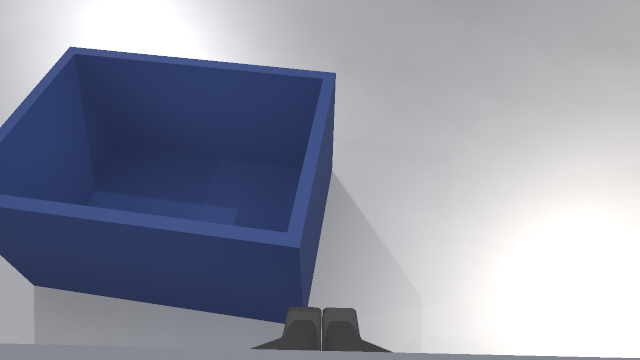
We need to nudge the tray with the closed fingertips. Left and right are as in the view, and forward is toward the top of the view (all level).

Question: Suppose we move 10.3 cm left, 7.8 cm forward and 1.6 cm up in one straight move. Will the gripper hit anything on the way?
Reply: Yes
